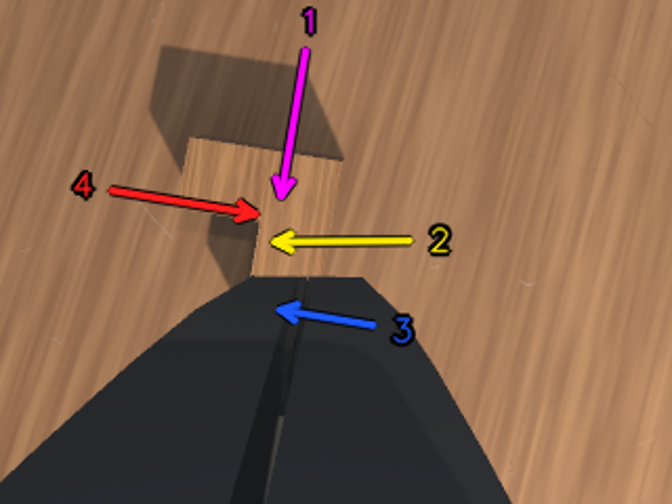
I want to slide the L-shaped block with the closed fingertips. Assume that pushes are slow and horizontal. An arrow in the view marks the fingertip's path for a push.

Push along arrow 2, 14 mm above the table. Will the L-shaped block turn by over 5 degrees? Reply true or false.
true

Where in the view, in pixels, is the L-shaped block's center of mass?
(275, 226)

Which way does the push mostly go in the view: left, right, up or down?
left

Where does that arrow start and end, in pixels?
From (409, 240) to (274, 241)
